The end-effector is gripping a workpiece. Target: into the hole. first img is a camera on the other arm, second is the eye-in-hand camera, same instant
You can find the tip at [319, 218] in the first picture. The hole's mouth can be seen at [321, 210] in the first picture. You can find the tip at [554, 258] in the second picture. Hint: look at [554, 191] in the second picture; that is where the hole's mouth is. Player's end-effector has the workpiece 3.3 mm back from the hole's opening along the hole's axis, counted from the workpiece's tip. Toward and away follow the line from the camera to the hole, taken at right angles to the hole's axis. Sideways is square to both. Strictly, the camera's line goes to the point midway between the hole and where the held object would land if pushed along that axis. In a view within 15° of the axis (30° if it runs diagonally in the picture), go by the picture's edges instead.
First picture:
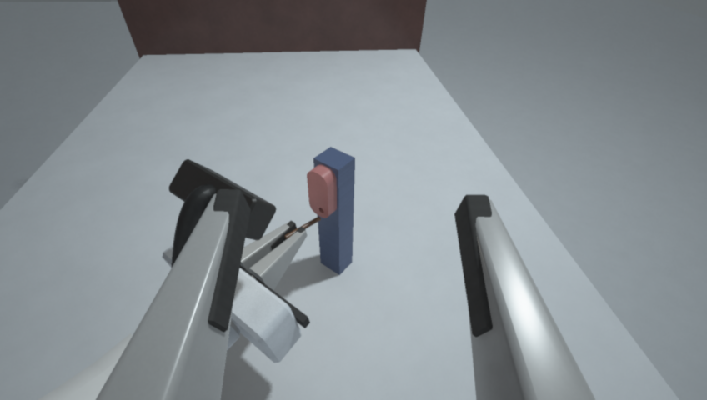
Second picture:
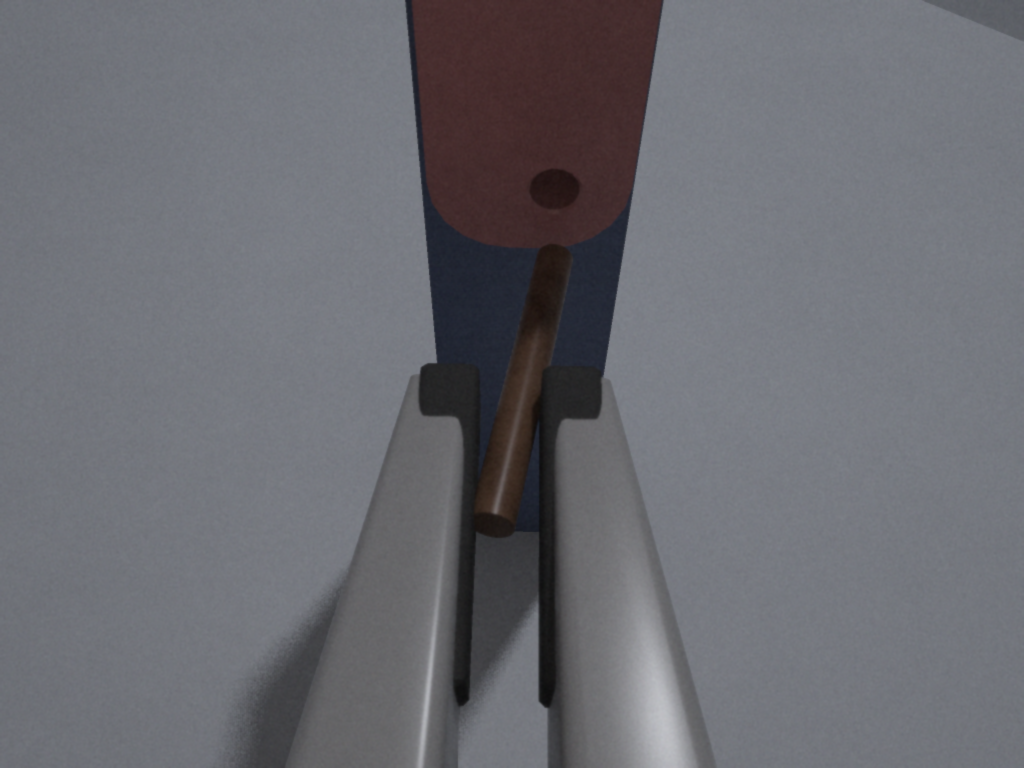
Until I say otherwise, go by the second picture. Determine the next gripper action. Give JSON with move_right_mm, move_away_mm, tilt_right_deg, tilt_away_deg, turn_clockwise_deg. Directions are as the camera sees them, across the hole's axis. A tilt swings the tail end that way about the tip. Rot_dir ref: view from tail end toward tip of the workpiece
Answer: {"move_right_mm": 0.2, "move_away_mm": -7.3, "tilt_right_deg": 10, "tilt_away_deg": 2, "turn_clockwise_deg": 0}
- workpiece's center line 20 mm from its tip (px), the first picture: [301, 228]
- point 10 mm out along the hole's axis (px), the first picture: [313, 216]
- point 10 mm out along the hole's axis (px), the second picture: [556, 250]
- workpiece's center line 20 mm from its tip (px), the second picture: [525, 383]
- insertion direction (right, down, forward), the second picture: [0.02, -0.78, 0.62]
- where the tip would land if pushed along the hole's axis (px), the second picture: [554, 239]
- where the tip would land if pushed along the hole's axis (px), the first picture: [321, 216]

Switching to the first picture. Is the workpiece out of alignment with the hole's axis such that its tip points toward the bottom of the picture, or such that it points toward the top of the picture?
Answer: down
